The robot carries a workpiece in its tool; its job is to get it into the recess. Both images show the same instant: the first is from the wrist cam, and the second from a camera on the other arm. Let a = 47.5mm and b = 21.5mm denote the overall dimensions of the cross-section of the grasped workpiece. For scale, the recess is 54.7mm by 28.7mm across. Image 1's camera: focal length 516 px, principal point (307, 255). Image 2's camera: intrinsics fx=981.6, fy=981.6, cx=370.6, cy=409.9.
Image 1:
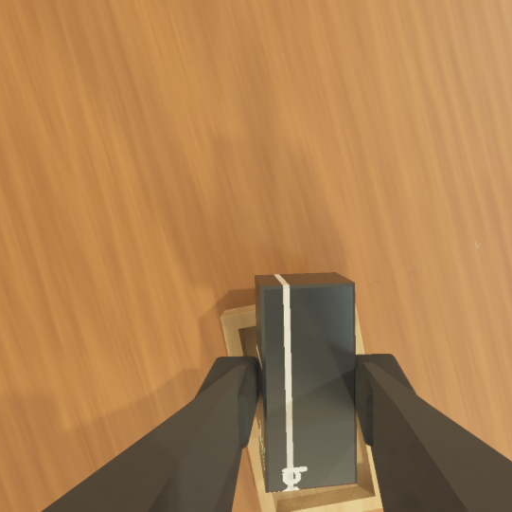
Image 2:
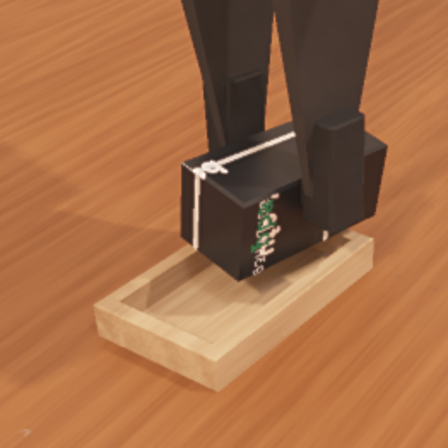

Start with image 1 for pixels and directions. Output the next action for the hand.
Swing the workpiece's tail end 8.7° left, pivoting on its leading end. Twist it 9.7° counterclockwise, as seen from its tail end. Move the workpiece 3.1 mm right and 16.3 mm away from the camera. Then slide it straight in.
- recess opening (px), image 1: (308, 414)
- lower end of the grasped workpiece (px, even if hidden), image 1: (296, 361)
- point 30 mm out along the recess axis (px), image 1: (309, 470)
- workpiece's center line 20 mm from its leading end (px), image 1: (309, 385)
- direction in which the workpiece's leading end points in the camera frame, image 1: [-0.16, -0.08, 0.98]
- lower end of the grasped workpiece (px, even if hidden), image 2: (281, 228)
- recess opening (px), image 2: (240, 269)
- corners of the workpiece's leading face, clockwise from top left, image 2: (184, 239), (318, 181), (370, 217), (238, 281)
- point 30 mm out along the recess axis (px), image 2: (232, 156)
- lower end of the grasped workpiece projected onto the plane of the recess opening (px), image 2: (281, 240)
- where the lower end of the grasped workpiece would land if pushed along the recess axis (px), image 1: (297, 357)
